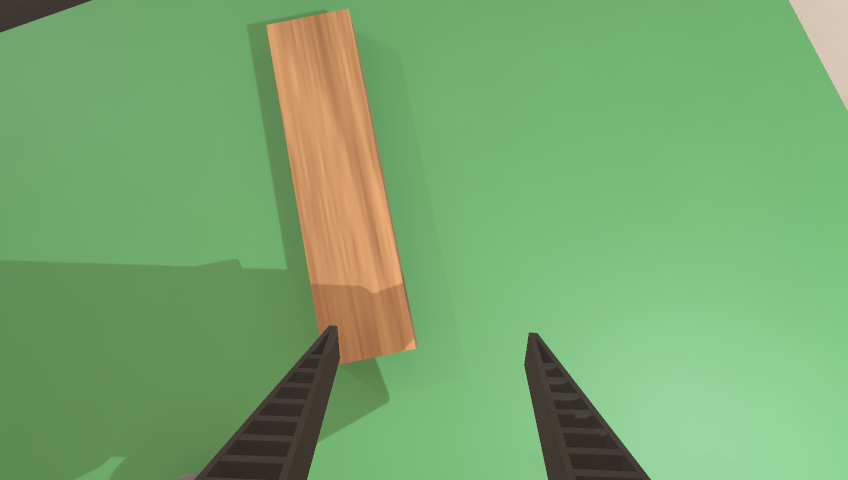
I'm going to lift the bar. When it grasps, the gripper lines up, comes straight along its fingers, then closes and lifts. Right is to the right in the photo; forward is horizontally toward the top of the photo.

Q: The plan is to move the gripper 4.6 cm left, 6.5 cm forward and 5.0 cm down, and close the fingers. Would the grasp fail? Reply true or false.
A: false

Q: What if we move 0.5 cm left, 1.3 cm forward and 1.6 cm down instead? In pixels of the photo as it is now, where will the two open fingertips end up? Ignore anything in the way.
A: [333, 304] and [502, 310]

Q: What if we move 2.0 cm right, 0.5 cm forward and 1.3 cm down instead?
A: [400, 325] and [574, 331]

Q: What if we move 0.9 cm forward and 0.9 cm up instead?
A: [334, 316] and [530, 322]

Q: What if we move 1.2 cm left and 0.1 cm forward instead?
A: [304, 338] and [491, 344]

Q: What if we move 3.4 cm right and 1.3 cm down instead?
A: [438, 339] and [613, 346]

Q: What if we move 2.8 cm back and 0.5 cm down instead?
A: [339, 423] and [525, 431]

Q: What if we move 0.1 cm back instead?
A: [338, 345] and [526, 352]

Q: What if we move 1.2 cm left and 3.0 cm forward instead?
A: [306, 256] and [488, 261]
